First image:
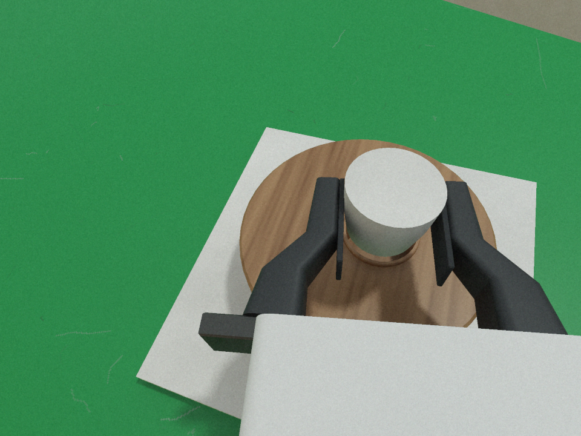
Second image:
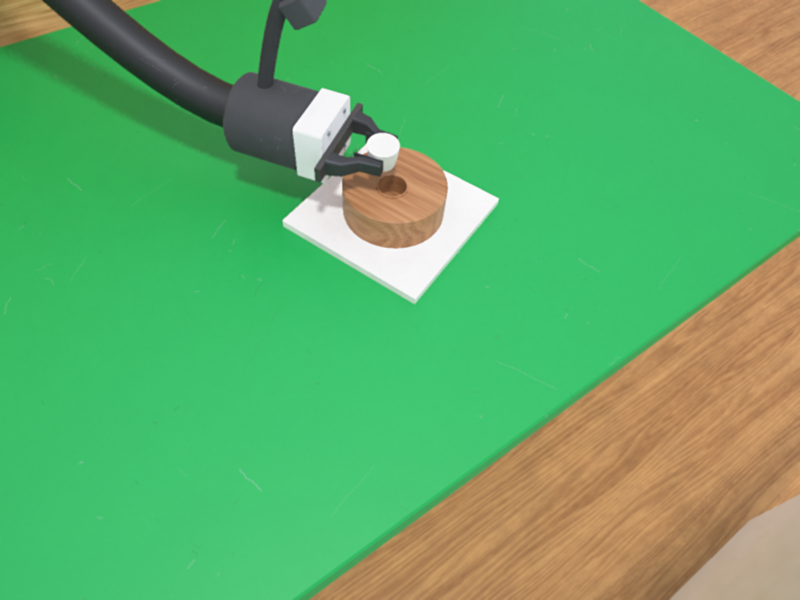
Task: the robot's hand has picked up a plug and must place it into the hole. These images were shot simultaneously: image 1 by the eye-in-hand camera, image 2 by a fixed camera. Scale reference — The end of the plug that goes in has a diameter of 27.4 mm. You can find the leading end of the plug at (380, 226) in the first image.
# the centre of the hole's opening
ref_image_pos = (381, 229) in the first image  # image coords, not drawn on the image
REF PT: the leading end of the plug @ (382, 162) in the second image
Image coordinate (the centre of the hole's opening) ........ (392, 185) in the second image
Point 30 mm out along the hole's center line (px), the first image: (392, 183)
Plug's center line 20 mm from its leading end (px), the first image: (393, 189)
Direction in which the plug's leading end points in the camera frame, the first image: [0.00, 0.55, 0.83]
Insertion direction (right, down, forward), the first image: [0.07, 0.54, 0.84]
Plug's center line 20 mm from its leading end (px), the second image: (383, 146)
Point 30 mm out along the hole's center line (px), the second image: (393, 161)
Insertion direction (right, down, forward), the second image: [-0.06, 0.57, 0.82]
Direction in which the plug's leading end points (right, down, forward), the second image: [-0.05, 0.51, 0.86]
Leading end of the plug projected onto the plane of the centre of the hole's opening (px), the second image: (381, 179)
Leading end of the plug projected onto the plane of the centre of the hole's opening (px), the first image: (373, 256)

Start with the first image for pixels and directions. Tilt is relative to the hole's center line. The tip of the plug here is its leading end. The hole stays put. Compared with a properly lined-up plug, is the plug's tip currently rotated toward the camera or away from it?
The tip is rotated 2° toward the camera.

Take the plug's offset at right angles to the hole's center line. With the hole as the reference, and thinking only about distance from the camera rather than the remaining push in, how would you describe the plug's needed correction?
Further from the camera

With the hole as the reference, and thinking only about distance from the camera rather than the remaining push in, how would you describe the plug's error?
Closer to the camera than the target

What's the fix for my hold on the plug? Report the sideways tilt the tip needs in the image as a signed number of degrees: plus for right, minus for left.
3°

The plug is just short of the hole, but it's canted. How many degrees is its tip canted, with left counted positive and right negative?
+3°

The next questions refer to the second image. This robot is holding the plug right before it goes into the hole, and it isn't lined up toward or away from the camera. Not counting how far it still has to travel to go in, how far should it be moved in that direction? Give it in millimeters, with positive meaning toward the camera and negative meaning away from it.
+6.8 mm

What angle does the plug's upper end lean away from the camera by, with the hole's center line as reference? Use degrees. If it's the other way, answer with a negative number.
-4

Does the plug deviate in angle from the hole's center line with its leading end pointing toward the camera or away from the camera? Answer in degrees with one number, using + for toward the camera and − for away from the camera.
-4
